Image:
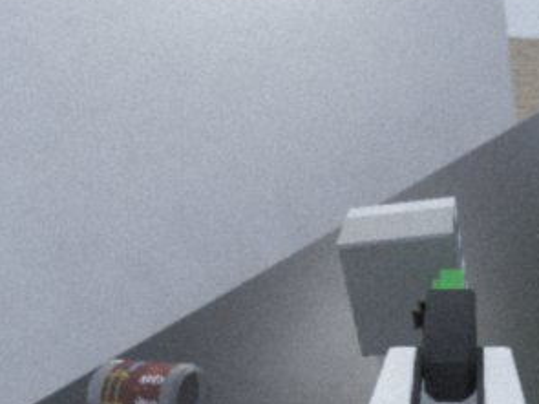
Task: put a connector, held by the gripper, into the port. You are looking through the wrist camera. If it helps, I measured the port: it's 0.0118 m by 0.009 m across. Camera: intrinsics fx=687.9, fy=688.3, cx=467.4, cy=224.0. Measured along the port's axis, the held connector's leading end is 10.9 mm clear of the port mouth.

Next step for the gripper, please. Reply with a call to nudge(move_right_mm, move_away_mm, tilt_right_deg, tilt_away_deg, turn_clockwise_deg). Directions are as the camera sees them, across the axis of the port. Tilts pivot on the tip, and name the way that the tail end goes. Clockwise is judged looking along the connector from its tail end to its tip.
nudge(-5.0, 17.9, 0, 0, -7)
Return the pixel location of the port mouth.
(433, 318)
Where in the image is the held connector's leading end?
(452, 287)
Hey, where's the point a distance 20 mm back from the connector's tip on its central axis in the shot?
(451, 327)
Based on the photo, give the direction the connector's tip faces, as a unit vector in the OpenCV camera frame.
[0.00, -0.43, 0.90]
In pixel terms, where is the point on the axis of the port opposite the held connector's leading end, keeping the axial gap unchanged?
(432, 339)
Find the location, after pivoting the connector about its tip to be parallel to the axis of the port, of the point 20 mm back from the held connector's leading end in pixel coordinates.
(451, 327)
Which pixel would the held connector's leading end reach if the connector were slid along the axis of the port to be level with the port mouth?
(453, 268)
